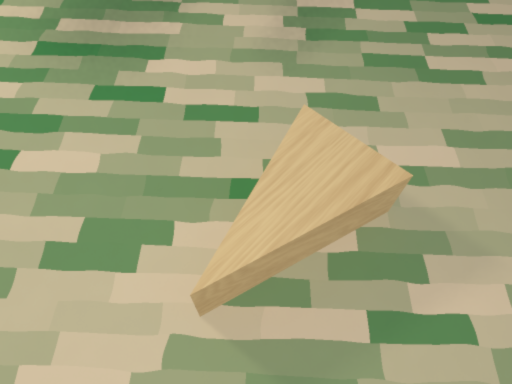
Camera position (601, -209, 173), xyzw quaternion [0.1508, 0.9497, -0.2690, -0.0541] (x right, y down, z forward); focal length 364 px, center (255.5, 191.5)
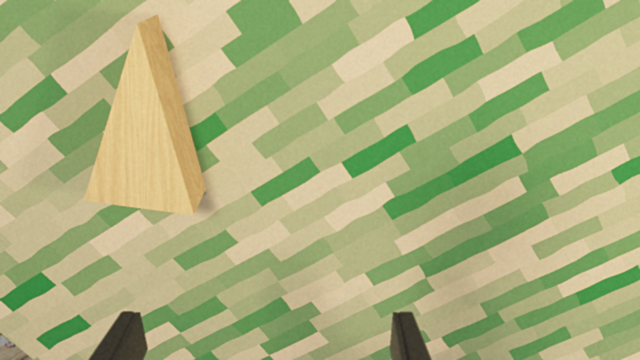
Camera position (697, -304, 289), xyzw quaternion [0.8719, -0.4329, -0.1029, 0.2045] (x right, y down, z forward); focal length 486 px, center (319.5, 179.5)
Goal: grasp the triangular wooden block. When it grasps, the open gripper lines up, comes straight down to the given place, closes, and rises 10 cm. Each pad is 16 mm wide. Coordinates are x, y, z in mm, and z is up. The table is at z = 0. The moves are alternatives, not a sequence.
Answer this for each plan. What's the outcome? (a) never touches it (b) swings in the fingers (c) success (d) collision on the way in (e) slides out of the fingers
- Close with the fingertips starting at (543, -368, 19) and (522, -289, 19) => d
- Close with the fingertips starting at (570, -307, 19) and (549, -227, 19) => c
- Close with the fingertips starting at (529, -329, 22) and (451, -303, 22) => d
